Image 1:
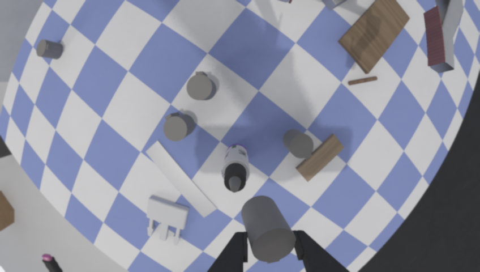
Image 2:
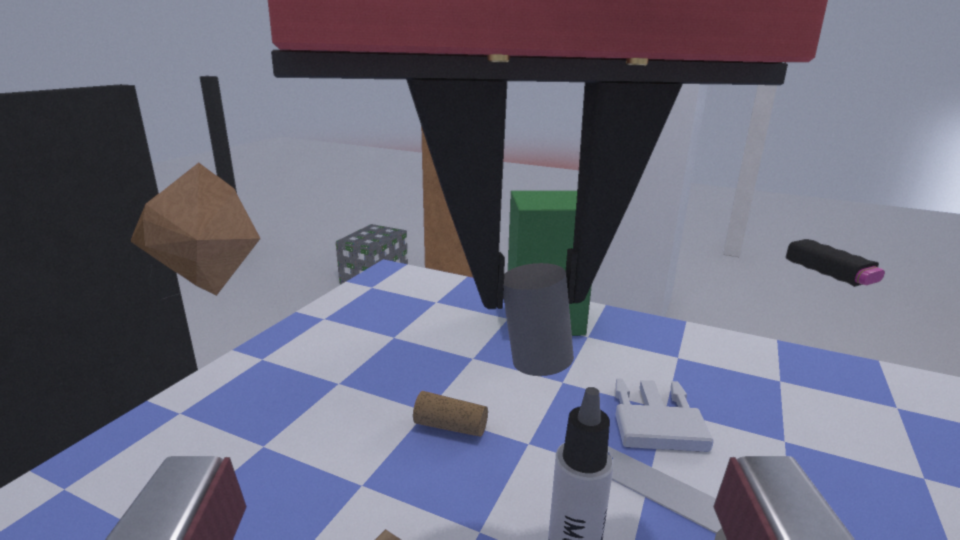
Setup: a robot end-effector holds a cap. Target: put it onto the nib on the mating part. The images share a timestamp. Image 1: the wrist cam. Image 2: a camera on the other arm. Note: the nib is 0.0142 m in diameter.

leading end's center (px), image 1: (258, 211)
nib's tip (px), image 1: (234, 189)
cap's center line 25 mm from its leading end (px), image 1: (272, 240)
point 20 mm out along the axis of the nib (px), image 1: (233, 206)
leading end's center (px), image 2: (543, 359)
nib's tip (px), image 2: (592, 390)
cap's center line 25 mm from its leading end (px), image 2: (534, 286)
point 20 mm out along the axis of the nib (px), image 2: (599, 333)
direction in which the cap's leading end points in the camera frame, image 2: [0.15, 0.92, 0.37]
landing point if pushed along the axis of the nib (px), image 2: (541, 377)
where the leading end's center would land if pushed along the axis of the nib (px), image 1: (258, 205)

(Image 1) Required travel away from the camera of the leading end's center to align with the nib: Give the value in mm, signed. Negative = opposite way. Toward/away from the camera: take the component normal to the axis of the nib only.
-10.8

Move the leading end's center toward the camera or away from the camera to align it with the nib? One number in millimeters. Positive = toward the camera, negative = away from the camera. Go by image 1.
10.8

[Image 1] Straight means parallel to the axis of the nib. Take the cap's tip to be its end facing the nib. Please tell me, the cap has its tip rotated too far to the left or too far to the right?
Too far to the left.

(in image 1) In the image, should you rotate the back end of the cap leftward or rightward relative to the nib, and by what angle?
Leftward, 9°

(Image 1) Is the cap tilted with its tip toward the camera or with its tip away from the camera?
It's tilted 4° with its tip toward the camera.

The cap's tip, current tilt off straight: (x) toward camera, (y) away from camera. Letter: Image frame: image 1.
x
